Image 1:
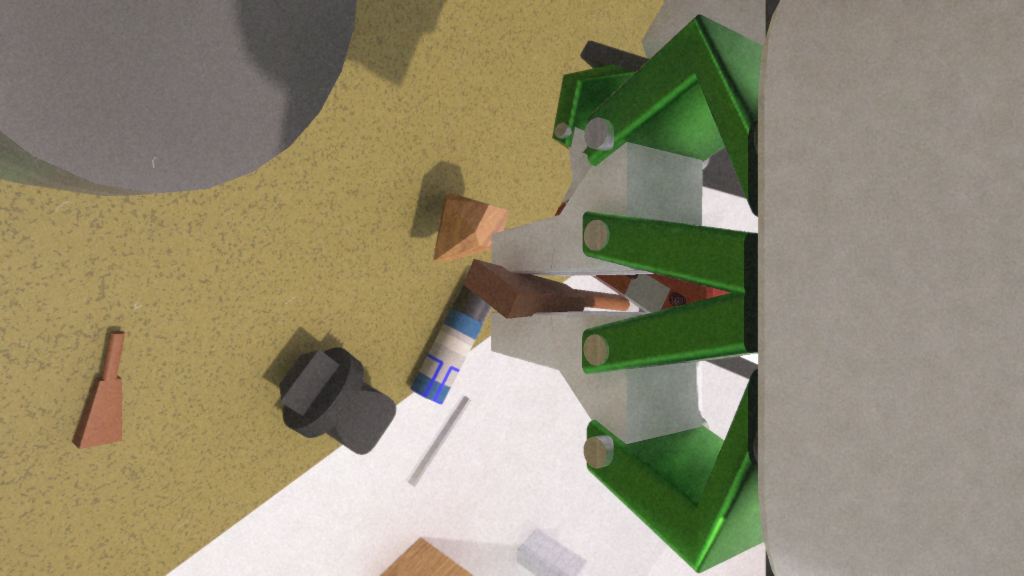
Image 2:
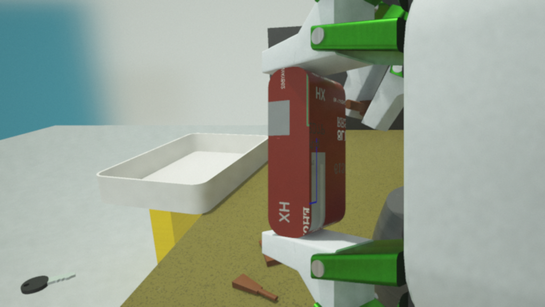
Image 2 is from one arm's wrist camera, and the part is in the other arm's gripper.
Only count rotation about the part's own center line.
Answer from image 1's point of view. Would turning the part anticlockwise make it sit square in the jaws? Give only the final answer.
Yes
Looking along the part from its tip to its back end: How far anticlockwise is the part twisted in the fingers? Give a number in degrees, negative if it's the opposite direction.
27
